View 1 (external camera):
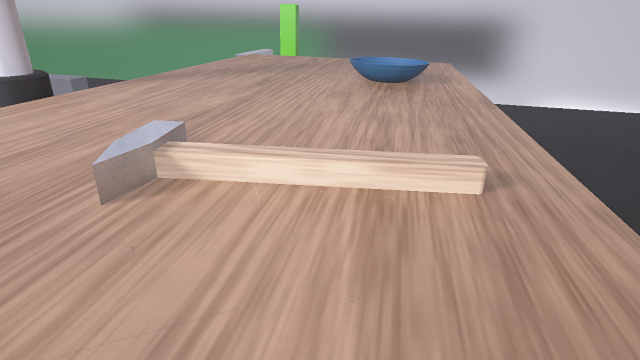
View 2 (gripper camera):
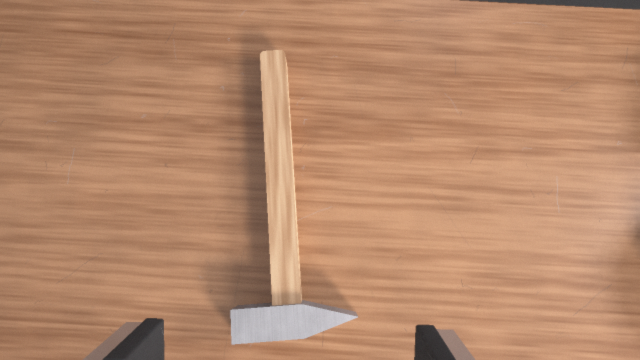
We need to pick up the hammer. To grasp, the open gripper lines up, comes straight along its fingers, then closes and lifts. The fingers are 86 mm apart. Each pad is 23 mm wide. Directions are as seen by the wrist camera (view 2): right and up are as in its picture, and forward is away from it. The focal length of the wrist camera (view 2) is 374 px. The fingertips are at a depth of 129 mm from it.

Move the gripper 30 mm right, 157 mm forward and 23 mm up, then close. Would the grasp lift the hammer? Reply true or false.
false
